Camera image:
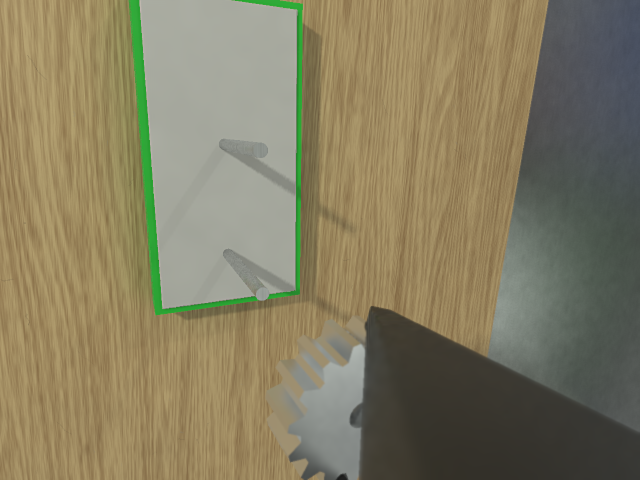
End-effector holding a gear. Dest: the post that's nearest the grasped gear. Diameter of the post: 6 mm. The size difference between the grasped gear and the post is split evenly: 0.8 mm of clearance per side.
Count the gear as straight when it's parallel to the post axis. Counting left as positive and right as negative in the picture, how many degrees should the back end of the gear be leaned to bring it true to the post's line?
4°

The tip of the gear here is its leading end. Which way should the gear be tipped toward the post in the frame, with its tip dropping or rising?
dropping

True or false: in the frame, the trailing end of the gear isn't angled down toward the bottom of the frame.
False

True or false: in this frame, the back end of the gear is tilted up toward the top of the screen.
False

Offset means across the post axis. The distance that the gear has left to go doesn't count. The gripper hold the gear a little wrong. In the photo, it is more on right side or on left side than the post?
Left side

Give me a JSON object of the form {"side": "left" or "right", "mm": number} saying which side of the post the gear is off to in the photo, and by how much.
{"side": "left", "mm": 1.5}
